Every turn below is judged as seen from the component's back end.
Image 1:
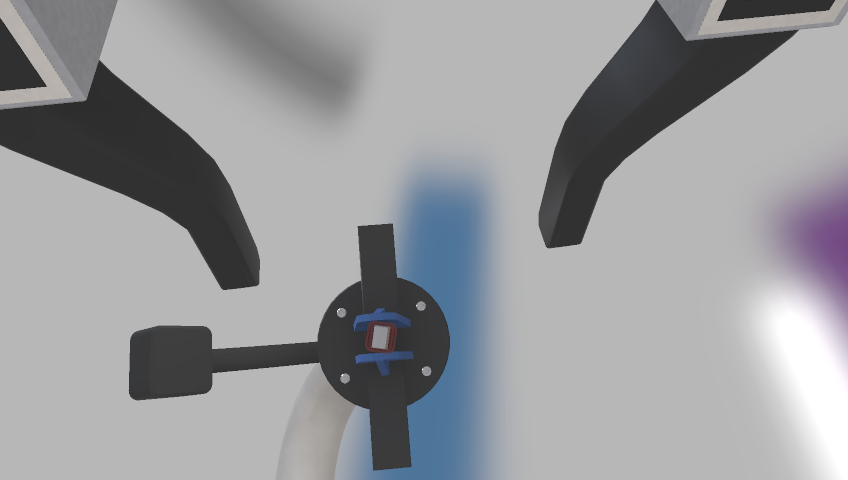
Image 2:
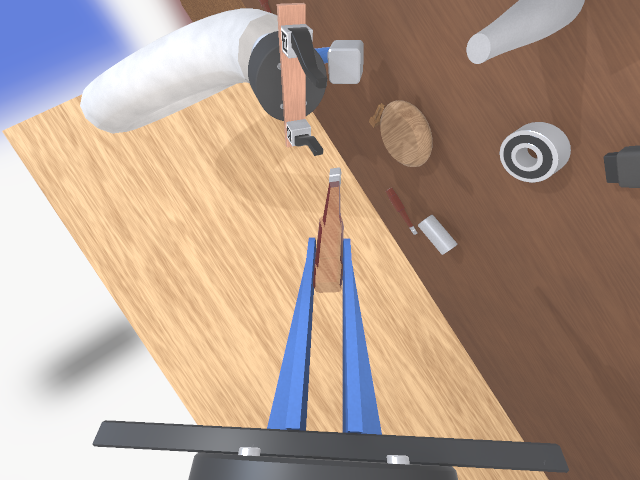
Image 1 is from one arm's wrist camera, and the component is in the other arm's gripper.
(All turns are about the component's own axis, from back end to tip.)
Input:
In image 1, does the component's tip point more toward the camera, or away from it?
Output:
Toward
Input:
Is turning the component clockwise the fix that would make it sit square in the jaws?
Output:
Yes
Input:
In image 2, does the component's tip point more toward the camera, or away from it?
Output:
Away
